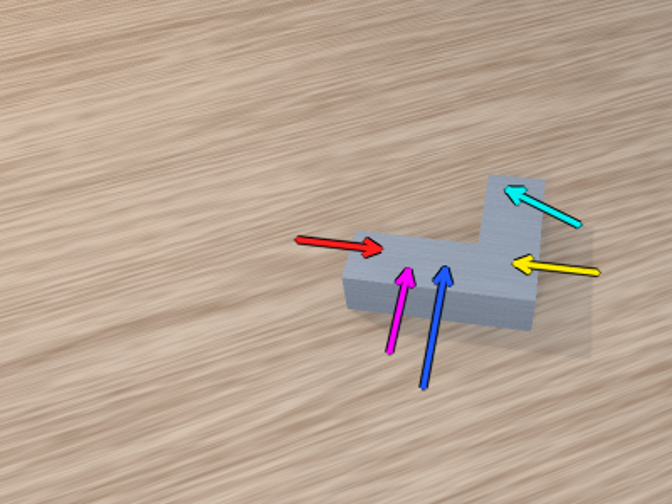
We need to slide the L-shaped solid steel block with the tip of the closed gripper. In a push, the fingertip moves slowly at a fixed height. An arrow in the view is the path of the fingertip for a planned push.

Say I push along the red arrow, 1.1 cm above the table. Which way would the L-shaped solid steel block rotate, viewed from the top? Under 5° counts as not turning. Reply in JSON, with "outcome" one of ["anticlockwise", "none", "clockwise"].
{"outcome": "none"}
